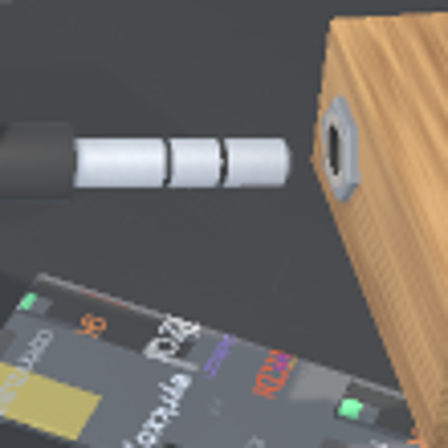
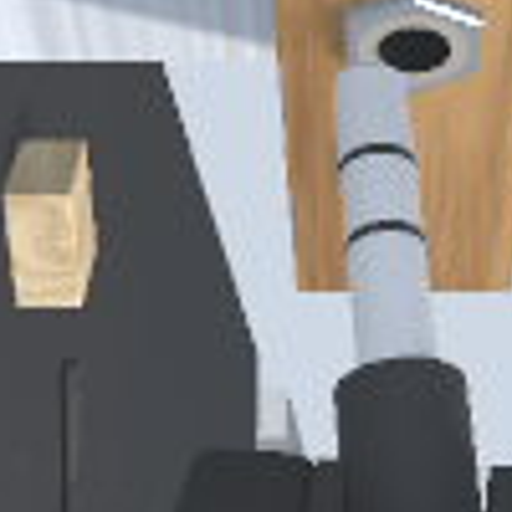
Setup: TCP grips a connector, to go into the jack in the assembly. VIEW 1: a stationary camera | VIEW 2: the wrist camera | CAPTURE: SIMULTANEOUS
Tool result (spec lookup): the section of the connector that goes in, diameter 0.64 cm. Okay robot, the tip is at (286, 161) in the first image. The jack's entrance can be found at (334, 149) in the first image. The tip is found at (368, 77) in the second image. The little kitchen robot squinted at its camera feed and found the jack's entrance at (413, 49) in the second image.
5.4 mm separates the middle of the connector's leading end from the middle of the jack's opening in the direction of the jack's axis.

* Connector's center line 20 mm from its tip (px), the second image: (388, 278)
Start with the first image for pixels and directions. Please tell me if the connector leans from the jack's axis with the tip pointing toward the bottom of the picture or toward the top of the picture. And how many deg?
4° down
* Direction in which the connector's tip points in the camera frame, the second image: [-0.11, -0.88, 0.47]
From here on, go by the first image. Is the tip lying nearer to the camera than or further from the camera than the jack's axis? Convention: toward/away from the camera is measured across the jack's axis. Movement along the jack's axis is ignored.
Further
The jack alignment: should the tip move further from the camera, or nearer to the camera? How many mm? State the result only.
5 mm nearer
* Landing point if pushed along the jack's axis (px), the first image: (325, 158)
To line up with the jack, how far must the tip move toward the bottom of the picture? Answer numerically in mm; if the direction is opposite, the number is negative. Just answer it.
-1
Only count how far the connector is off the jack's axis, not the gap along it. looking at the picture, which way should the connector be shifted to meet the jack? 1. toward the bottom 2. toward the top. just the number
2
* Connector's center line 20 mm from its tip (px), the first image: (140, 162)
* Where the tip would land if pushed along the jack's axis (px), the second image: (368, 27)
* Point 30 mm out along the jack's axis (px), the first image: (111, 165)
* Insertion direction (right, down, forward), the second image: [-0.02, -0.88, 0.48]
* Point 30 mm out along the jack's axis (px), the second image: (417, 347)
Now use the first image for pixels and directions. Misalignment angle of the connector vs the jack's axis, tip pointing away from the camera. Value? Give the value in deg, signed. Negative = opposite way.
3
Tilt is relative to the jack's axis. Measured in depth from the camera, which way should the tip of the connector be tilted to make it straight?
Toward the camera
